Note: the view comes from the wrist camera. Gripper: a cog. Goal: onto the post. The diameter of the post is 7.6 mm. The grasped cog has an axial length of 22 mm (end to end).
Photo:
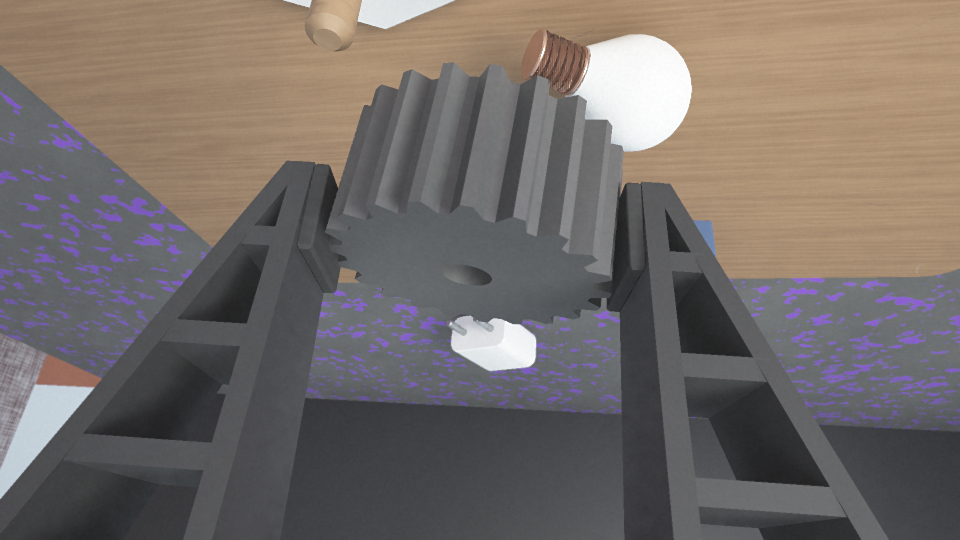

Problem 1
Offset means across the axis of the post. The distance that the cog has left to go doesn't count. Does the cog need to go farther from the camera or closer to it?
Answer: Closer to the camera, by 9 mm.
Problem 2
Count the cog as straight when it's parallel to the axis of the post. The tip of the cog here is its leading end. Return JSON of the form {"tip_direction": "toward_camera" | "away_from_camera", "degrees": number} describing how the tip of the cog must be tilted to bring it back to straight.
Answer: {"tip_direction": "away_from_camera", "degrees": 5}
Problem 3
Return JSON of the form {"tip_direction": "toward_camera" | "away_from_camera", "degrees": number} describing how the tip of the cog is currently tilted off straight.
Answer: {"tip_direction": "toward_camera", "degrees": 5}
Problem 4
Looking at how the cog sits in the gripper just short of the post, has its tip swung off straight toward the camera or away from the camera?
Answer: Its tip has swung 5° toward the camera.
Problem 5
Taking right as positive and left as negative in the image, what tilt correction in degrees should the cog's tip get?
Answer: -5°
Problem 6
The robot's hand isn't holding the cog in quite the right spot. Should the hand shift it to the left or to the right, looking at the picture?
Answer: It should shift it to the left.
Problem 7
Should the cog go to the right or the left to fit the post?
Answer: It should go to the left.
